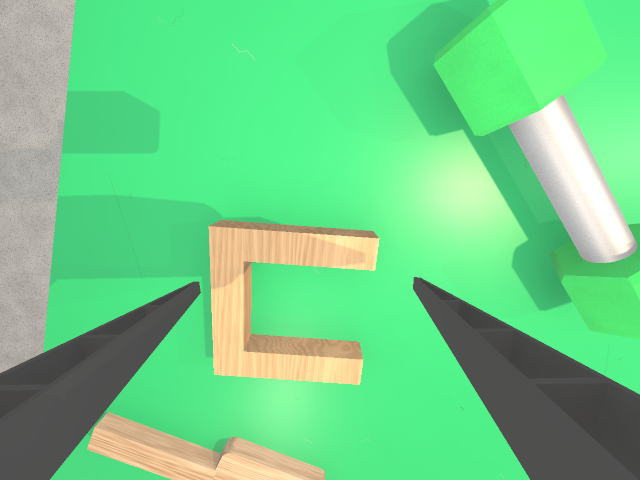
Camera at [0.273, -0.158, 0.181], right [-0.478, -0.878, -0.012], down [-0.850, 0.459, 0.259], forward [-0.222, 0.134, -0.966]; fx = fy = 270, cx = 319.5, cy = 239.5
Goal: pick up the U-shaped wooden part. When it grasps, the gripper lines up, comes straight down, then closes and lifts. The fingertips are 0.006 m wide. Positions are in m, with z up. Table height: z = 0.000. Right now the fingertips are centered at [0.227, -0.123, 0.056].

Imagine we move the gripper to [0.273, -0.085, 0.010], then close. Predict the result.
It slips out as the fingers close.

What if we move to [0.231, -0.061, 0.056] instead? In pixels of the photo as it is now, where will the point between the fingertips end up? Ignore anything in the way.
[199, 331]
